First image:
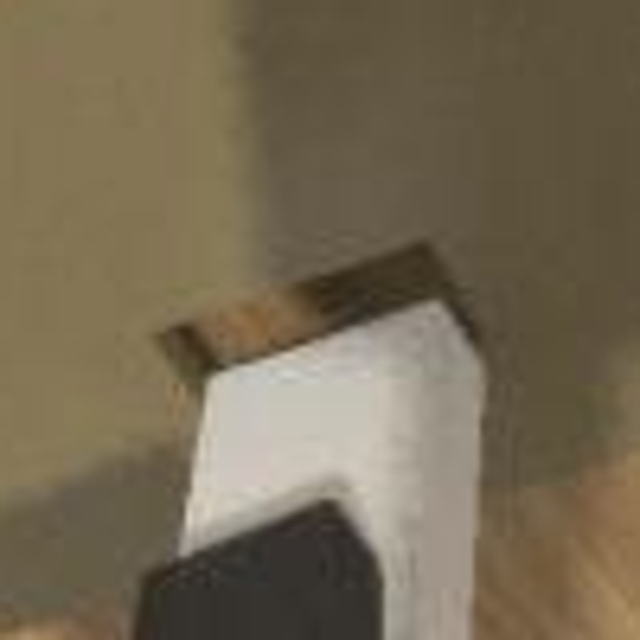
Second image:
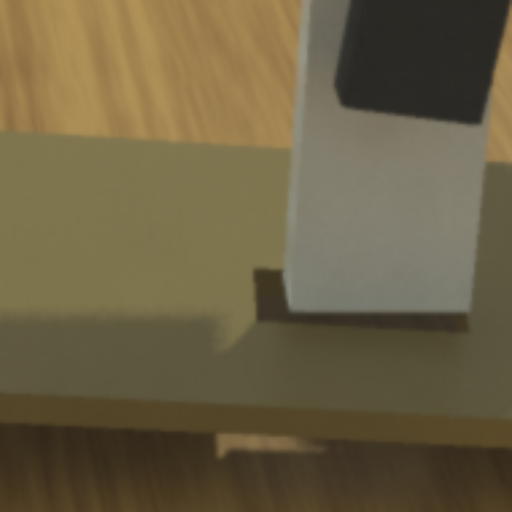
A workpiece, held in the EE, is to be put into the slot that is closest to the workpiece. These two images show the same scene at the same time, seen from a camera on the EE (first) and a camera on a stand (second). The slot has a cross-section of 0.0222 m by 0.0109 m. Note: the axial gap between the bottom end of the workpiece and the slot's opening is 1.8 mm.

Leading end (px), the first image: (346, 370)
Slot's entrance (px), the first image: (318, 338)
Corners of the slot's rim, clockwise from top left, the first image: (148, 334), (428, 238), (488, 342), (219, 428)
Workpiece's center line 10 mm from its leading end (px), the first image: (334, 470)
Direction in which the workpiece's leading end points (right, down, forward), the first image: [0.09, -0.78, 0.62]
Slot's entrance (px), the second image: (360, 300)
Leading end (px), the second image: (375, 296)
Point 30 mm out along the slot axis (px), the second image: (392, 42)
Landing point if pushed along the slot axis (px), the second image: (373, 311)
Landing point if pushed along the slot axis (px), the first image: (346, 353)
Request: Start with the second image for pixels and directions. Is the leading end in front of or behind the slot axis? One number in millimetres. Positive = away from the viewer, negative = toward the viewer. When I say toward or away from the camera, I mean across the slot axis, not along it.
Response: -2
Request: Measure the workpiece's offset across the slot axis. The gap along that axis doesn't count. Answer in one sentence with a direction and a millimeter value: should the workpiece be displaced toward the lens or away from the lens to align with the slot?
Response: It should be displaced 2 mm away from the lens.
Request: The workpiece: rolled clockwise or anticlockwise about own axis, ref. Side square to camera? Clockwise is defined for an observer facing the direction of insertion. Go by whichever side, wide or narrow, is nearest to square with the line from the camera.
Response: Anticlockwise
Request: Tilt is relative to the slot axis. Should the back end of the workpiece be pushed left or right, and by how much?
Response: Right, 2°
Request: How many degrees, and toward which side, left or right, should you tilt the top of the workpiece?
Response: 2 degrees, right
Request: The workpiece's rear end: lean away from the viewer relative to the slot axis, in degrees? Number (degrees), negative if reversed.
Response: 2
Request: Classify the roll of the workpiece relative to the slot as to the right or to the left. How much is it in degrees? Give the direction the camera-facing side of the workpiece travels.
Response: 3° right
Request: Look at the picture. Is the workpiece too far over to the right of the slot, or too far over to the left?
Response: right
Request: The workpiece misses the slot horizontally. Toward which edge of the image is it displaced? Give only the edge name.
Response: right
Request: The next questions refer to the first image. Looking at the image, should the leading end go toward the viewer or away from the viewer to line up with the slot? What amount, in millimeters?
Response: 1 mm toward
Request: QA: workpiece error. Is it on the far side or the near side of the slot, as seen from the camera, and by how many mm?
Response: Far side, 1 mm
